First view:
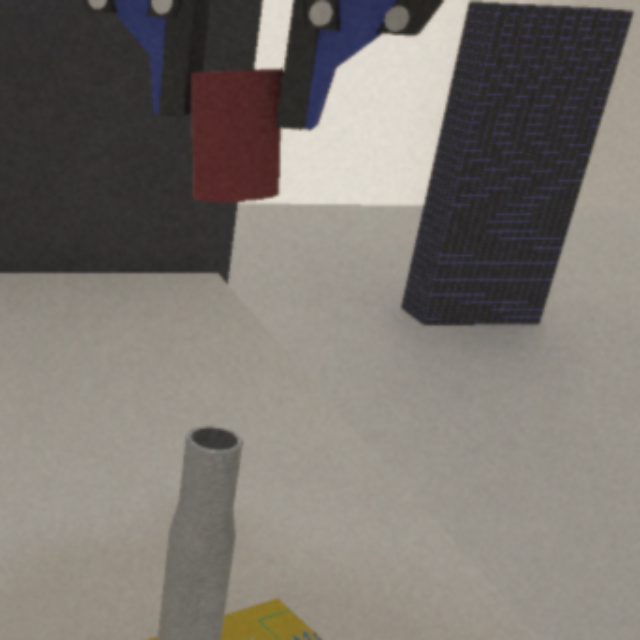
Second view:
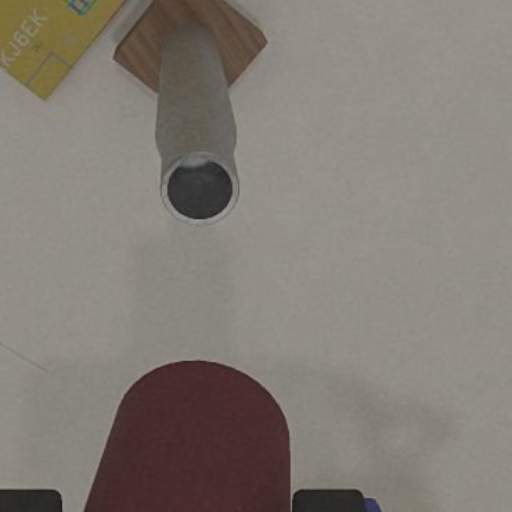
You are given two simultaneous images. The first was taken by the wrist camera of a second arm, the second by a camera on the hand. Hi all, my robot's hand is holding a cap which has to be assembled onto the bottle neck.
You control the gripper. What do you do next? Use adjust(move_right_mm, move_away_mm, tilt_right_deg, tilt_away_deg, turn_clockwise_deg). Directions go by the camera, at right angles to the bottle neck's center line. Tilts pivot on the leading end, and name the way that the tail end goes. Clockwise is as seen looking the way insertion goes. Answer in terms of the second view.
adjust(1.8, -2.7, 7, 4, 0)
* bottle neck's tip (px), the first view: (214, 438)
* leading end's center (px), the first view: (235, 196)
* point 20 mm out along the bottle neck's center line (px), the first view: (223, 370)
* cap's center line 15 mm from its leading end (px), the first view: (236, 128)
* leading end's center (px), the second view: (201, 436)
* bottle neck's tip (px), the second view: (199, 189)
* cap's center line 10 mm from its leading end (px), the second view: (191, 499)
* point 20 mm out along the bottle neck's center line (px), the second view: (203, 236)
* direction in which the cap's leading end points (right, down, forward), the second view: [0.13, -0.27, 0.95]
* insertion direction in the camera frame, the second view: [0.00, -0.33, 0.94]
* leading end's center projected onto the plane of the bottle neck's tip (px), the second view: (191, 203)
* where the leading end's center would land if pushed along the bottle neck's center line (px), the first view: (205, 441)
